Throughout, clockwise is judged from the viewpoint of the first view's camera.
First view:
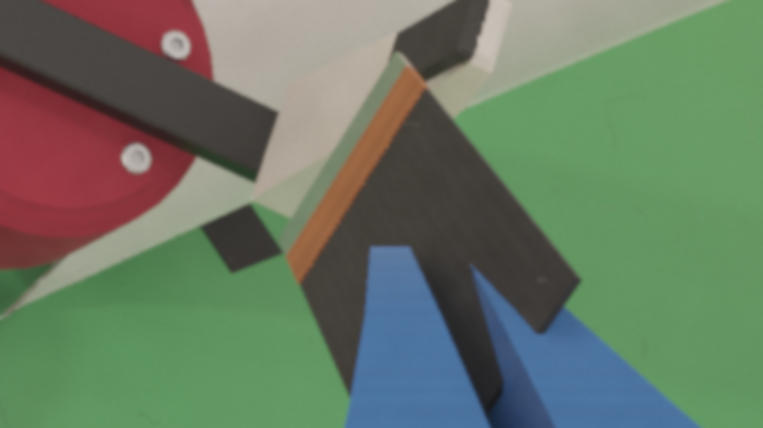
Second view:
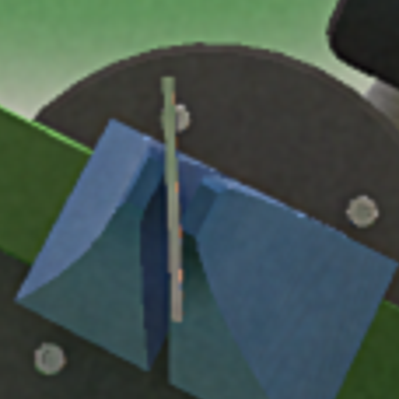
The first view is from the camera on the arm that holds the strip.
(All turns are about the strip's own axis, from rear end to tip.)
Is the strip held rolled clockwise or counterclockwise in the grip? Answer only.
clockwise
